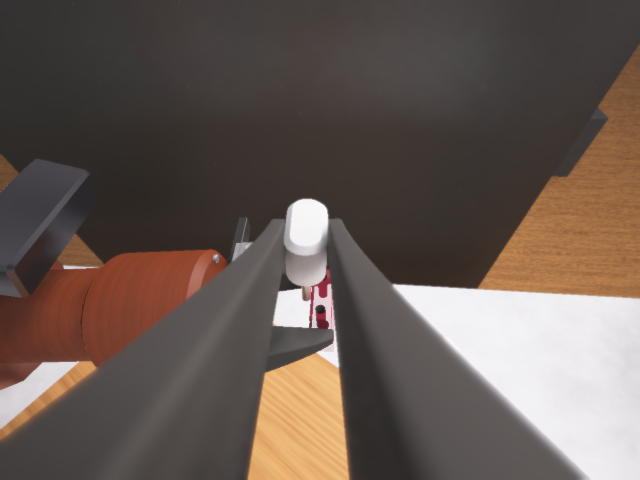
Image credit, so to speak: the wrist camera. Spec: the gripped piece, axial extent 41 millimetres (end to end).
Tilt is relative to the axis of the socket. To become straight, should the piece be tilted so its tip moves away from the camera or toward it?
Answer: It should be tilted so its tip moves away from the camera.

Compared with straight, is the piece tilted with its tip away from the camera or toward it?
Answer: It's tilted with its tip toward the camera.

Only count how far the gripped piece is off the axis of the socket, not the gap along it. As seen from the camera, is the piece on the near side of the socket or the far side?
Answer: far

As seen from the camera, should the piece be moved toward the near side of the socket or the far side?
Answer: near

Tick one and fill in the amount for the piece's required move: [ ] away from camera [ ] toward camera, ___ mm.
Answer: Toward camera, 3 mm

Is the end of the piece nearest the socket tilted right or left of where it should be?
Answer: left

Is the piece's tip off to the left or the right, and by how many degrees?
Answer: The left, 4°

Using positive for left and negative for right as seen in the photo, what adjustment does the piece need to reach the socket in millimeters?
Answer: -7 mm

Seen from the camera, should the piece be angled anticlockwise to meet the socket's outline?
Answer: No

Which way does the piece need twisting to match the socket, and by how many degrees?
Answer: Clockwise, 3°

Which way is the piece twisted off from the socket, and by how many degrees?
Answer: Counterclockwise, 3°
